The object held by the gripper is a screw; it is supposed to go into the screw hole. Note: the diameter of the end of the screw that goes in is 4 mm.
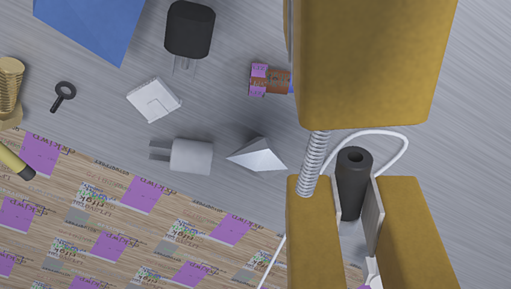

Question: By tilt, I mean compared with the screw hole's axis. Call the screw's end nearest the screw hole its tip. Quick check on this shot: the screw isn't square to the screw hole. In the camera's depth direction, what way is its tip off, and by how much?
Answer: Toward the camera, 4°

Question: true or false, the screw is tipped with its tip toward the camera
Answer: true

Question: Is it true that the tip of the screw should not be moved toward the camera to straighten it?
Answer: Yes

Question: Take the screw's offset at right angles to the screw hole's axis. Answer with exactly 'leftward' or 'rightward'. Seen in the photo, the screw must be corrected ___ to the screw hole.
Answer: rightward

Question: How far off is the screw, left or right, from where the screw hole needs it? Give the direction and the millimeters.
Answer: 10.5 mm left

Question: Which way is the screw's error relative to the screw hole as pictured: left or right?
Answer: Left

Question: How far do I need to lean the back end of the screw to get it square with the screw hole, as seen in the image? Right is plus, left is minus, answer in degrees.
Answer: -8°

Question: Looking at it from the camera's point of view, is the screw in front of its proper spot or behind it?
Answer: front

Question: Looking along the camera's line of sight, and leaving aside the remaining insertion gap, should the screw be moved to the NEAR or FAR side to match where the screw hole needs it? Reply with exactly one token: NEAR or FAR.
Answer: FAR

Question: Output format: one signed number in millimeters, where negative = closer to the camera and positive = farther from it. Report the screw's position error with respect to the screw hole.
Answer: -26.4
